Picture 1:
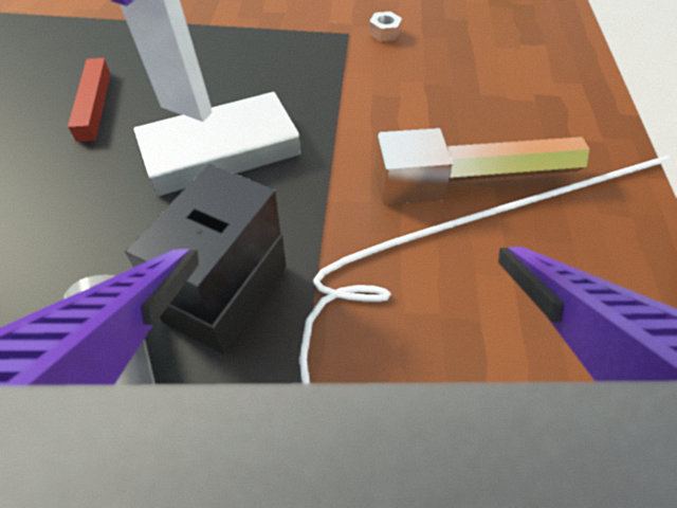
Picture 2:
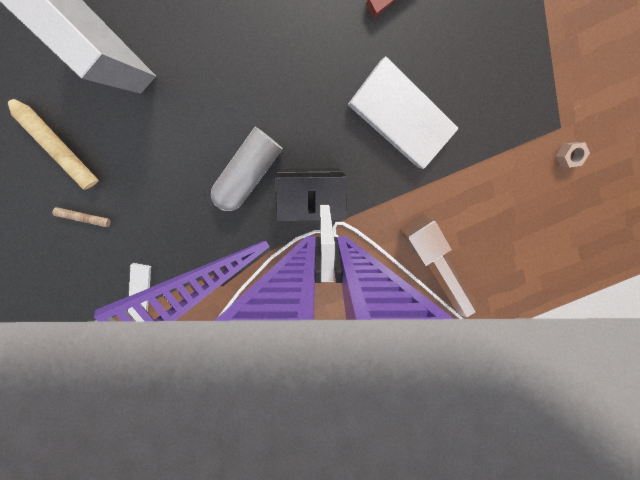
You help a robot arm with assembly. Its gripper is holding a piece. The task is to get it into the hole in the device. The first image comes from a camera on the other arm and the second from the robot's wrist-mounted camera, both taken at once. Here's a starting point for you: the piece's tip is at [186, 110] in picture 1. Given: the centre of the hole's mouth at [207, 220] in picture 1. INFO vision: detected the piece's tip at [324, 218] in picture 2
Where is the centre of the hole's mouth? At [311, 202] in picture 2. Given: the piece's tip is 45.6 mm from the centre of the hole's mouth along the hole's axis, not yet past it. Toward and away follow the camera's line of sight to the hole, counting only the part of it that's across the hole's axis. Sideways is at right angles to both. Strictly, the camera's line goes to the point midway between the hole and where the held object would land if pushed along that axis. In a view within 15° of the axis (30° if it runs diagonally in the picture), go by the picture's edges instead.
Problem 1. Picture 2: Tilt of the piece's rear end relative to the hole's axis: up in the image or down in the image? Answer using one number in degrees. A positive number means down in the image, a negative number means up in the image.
-0.1

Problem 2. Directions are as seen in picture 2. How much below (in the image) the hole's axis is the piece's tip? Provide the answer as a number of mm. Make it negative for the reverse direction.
-0.4
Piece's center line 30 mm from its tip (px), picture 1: [153, 16]
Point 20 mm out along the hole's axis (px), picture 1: [195, 182]
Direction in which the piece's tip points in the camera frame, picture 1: [0.02, 0.54, 0.84]
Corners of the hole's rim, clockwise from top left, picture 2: [307, 191], [315, 190], [315, 213], [308, 213]
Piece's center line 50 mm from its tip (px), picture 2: [326, 249]
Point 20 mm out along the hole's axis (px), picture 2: [313, 208]
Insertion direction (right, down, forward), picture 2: [-0.07, -0.32, 0.94]
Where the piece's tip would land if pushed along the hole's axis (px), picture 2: [319, 201]
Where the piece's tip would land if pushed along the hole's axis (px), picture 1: [215, 211]

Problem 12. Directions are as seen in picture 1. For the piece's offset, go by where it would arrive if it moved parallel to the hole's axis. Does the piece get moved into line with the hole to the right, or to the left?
left

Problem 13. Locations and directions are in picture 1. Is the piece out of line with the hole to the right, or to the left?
right

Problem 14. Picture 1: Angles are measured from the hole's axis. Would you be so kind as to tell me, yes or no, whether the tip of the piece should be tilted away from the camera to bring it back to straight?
No

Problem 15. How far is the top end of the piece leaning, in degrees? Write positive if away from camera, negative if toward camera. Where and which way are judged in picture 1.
-2.5°
